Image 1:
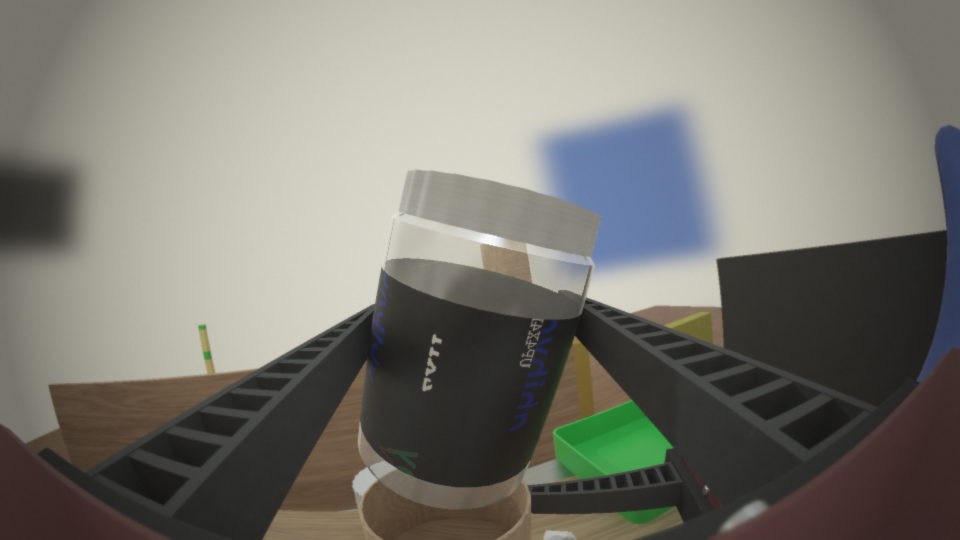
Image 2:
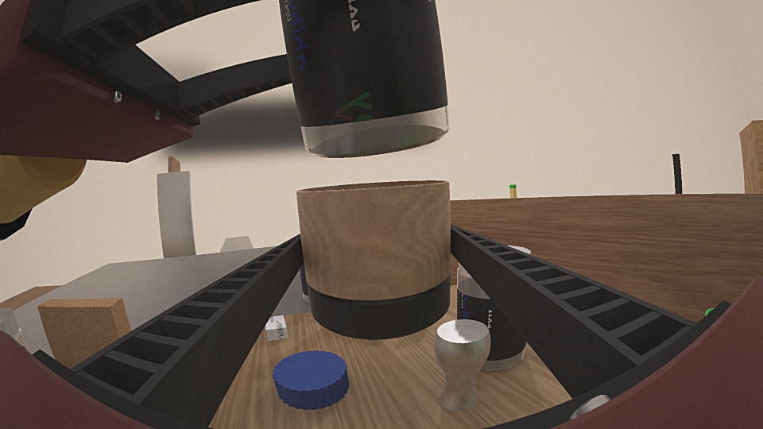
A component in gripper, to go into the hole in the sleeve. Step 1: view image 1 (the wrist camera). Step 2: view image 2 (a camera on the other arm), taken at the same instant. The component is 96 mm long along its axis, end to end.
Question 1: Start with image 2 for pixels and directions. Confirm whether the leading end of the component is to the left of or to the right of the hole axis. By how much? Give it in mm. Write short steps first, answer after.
Leading end at [377, 138], hole at [372, 184]
Gap along the axis ≈ 20.8 mm
Pushed straight in, it lands at [380, 184]
Its miss has a component of 7.7 px to the right
Scale that way ≈ 2.24 px/mm
Offset = 7.7 / 2.24 = 3.4 mm
Answer: 3.4 mm right
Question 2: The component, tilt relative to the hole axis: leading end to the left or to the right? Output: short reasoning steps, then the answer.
Leading end at [377, 138]
50 mm back along its center line: [361, 27]
If it were straight, that would be at [371, 38]
The difference has a component of 9.7 px to the left
At about 2.24 px/mm, that's 9.7 / 2.24 = 4.3 mm
Its tail end leans asin(4.3 / 50) = 5° that way, so its leading end points to the right
Answer: right
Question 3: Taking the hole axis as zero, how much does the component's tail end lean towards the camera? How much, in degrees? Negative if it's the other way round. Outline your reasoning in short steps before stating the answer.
If it were straight, the component would be seen about 98° from end-on
It's seen about 79° from end-on
Its tail end leans 98 - 79 = 19° nearer to the camera, so its leading end points further from the camera
Answer: 19
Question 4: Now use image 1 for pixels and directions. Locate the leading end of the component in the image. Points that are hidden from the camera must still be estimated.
[442, 451]
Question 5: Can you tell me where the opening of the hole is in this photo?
[444, 498]
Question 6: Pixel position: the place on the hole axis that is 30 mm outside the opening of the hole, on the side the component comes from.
[435, 433]
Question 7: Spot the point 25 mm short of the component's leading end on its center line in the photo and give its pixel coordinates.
[455, 397]
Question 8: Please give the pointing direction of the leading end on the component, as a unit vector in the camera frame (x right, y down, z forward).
[-0.23, 0.96, 0.15]
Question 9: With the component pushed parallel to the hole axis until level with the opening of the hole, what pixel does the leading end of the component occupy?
[447, 493]
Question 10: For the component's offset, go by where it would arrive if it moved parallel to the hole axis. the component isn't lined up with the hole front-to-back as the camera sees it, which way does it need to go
forward, toward the camera
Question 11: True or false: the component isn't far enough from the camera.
False
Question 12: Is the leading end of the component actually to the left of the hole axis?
no
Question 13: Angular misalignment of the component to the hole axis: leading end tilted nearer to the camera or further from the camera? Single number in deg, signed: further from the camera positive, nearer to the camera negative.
12
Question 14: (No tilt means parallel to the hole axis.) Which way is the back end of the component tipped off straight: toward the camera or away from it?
The back end is tipped toward the camera.
